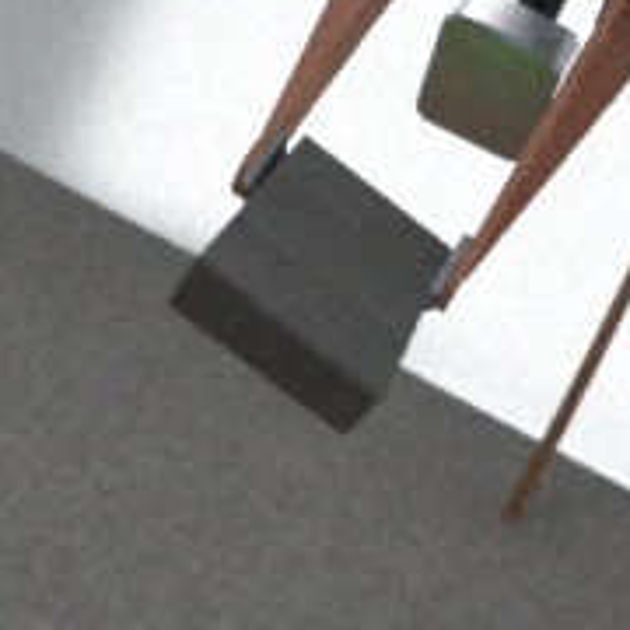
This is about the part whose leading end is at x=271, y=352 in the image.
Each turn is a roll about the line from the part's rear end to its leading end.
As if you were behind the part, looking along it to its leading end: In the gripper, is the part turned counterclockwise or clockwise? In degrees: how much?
14° counterclockwise
